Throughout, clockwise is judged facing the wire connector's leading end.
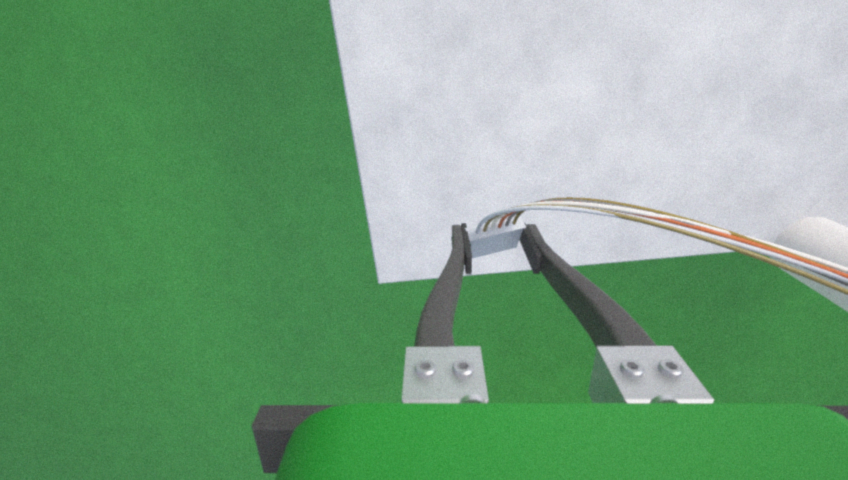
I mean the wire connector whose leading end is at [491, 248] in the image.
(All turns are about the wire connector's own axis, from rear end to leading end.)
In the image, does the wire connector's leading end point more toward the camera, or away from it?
away
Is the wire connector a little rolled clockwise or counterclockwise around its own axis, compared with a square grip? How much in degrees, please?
clockwise, 15.2°
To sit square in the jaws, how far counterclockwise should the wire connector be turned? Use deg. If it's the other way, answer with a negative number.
15.2
